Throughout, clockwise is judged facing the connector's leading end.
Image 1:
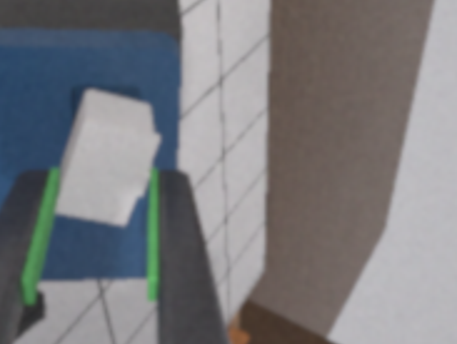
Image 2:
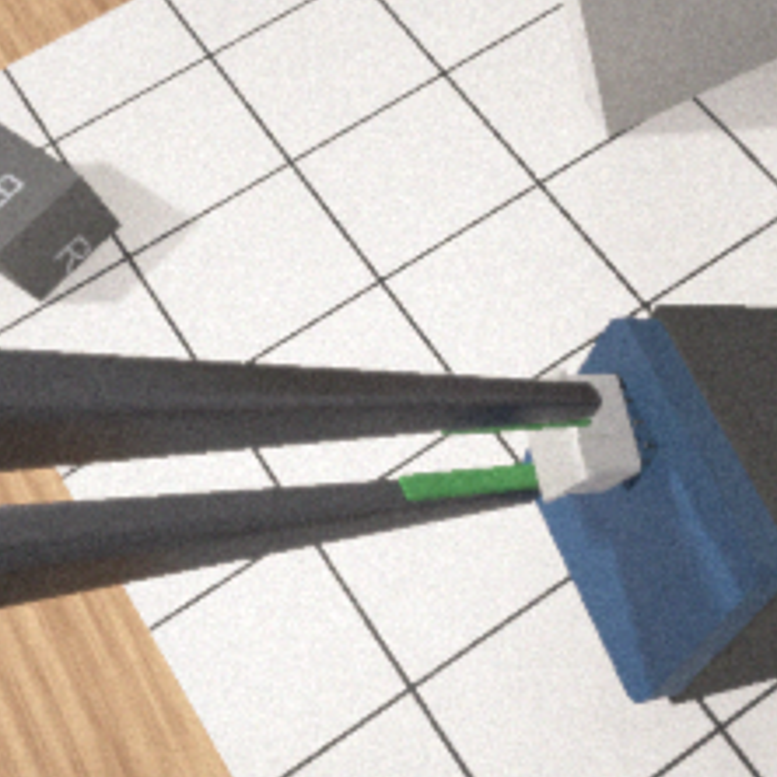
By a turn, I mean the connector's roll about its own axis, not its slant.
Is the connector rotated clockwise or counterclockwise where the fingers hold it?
counterclockwise
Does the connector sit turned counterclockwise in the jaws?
yes
